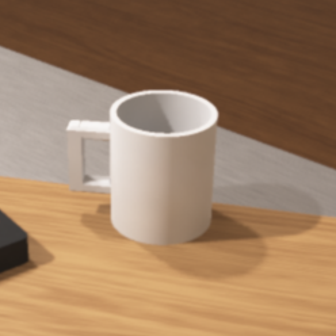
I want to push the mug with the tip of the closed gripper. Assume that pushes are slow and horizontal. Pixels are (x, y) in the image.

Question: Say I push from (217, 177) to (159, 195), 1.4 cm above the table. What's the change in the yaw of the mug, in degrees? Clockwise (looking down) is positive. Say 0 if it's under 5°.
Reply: 0
